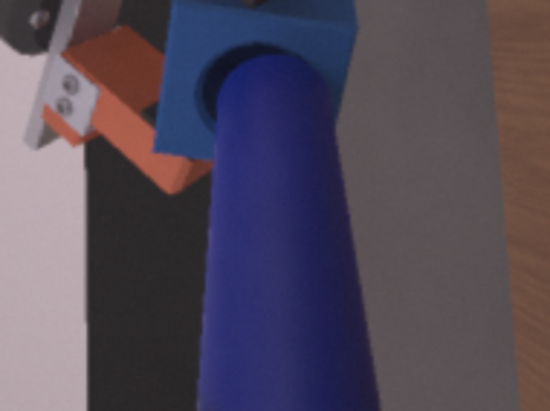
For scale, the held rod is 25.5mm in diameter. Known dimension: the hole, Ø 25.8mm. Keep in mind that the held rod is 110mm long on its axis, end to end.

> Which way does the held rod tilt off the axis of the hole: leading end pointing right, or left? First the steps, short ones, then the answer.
Leading end at x=273, y=99
50 mm back along its center line: x=281, y=259
If it were straight, that would be at x=266, y=259
The difference has a component of 14.7 px right
At about 5.82 px/mm, that's 14.7 / 5.82 = 2.5 mm
Its rear end leans asin(2.5 / 50) = 3° that way, so its leading end points left
So: left
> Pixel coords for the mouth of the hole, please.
x=257, y=97
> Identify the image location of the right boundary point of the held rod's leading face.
x=320, y=100
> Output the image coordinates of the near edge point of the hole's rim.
x=260, y=47
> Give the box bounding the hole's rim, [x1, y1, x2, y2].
[201, 47, 313, 144]
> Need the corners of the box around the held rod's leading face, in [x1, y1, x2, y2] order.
[226, 58, 320, 138]
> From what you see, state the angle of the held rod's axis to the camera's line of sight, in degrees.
33
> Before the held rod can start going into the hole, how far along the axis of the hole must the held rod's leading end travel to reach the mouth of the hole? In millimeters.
0.7 mm
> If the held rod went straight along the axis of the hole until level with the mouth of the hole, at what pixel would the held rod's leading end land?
x=274, y=97
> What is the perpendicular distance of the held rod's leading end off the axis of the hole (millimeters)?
3.7
